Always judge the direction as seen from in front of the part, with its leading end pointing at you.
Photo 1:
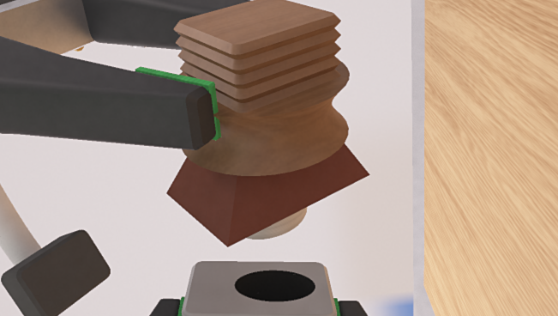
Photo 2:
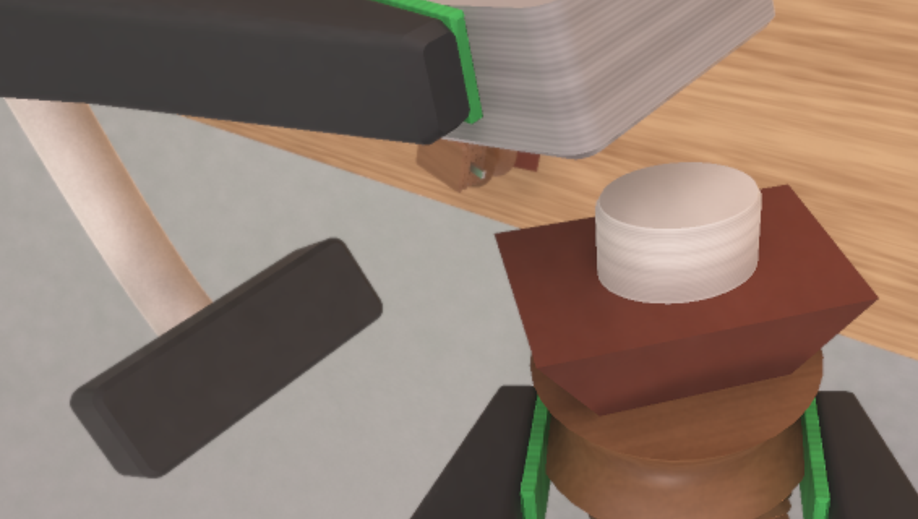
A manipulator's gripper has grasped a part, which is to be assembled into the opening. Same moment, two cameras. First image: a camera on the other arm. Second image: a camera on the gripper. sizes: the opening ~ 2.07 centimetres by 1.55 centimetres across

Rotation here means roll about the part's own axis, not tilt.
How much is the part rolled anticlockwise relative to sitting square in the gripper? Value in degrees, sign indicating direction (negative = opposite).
19

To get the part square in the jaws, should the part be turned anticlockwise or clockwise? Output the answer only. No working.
Clockwise
